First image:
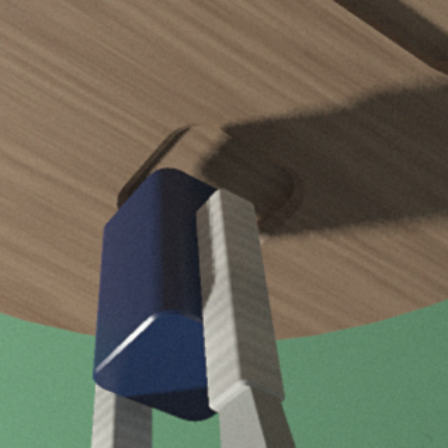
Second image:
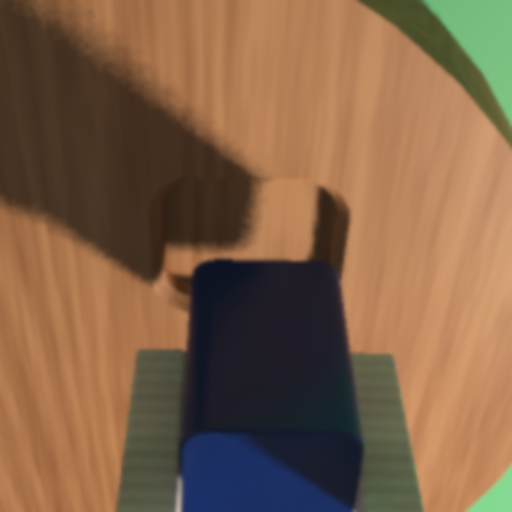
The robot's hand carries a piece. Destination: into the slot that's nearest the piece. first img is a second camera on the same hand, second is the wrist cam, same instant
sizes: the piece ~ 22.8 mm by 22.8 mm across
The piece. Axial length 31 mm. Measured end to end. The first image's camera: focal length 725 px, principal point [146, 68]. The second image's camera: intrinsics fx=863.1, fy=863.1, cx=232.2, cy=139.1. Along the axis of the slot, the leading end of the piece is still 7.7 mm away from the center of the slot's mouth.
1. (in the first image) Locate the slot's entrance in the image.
[209, 199]

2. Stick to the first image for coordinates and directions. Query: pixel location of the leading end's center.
[178, 222]

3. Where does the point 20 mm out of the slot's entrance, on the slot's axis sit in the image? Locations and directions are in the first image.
[211, 276]

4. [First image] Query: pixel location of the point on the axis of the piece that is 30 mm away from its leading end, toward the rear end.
[184, 365]

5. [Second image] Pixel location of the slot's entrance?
[247, 251]

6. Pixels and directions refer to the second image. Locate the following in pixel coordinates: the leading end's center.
[263, 311]

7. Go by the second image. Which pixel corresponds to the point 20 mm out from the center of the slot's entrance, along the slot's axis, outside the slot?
[246, 352]

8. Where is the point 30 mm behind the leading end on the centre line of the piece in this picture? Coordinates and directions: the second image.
[269, 481]

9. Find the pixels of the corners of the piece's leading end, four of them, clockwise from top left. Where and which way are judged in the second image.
[193, 258], [339, 261], [327, 360], [194, 358]

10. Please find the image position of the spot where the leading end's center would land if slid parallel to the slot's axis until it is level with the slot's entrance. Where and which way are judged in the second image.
[263, 275]

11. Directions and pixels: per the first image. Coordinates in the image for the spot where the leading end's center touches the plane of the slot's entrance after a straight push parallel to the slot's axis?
[179, 195]

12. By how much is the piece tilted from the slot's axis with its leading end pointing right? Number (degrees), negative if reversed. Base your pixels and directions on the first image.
-3

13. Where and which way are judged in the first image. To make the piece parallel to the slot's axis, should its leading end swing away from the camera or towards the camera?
Away

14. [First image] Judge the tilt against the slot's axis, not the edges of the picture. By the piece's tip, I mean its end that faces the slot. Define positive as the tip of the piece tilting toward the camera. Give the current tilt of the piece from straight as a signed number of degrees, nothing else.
3

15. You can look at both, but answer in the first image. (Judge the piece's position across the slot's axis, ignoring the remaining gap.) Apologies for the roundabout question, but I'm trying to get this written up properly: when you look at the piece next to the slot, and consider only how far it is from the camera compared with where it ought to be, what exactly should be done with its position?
Move it farther from the camera

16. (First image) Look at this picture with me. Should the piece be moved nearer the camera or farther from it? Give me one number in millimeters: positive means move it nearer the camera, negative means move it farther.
-1.0 mm

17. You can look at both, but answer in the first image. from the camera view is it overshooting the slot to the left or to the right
to the left

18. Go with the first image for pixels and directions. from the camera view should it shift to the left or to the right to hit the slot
to the right

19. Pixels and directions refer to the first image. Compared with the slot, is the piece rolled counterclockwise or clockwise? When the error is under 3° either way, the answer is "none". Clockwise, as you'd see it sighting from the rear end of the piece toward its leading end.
none

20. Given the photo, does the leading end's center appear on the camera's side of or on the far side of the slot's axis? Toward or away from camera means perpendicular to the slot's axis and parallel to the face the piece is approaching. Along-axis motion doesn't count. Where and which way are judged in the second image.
Far side

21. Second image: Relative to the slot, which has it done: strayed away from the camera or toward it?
away
